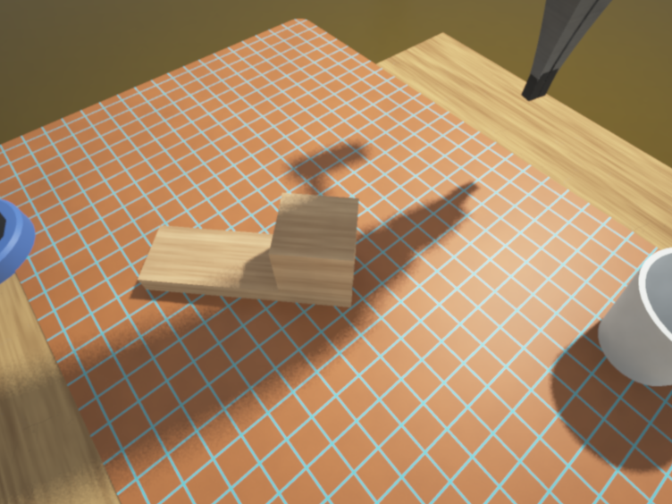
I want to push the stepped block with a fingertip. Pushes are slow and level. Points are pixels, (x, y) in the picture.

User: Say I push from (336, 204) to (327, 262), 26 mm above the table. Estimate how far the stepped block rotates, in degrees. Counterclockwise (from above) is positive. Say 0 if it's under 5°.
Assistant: -24
